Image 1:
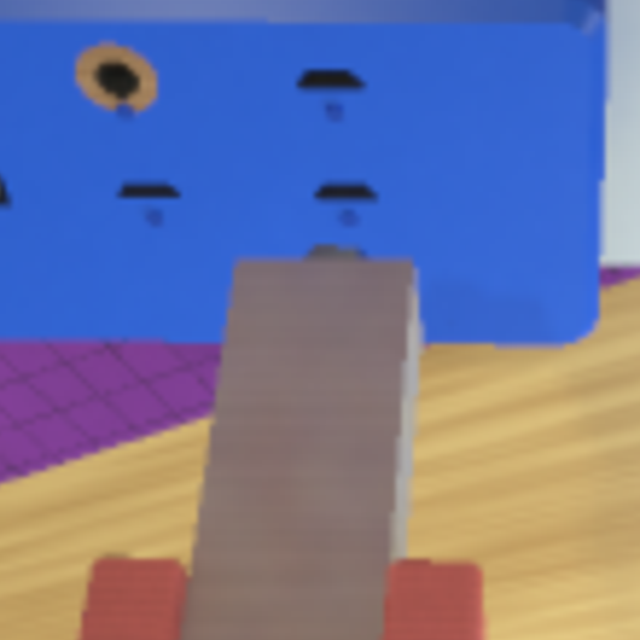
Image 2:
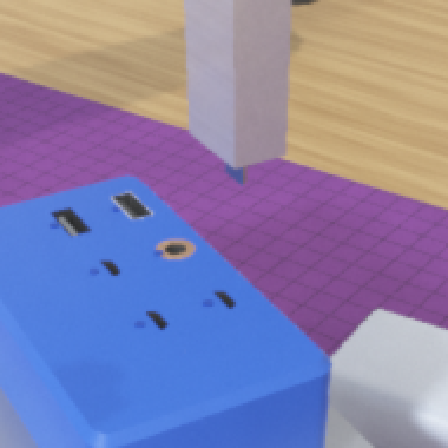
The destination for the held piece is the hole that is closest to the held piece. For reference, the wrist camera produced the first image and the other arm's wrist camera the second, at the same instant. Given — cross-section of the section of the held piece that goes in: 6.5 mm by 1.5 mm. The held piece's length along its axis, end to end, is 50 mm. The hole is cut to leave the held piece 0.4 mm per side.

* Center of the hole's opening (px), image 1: (330, 80)
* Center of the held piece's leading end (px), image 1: (336, 251)
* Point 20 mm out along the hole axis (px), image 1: (313, 217)
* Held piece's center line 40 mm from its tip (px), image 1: (299, 594)
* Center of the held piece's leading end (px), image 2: (236, 178)
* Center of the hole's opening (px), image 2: (225, 298)
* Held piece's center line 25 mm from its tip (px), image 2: (236, 26)
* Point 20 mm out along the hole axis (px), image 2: (224, 203)
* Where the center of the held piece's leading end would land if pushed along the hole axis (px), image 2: (237, 303)
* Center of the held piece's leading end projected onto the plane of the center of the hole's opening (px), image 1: (355, 71)
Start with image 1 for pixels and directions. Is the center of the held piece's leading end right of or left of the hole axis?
Right
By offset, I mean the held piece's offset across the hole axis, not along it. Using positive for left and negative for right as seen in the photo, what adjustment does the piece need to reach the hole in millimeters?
+2.5 mm
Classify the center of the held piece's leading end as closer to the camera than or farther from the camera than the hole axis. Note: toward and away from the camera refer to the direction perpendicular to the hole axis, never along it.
Closer
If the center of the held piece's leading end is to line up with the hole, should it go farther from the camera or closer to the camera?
Farther
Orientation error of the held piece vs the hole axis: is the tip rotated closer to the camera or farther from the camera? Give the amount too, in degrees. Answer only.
0.0°
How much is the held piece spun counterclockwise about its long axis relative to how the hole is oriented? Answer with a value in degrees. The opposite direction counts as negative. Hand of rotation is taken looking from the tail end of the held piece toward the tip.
+0.2
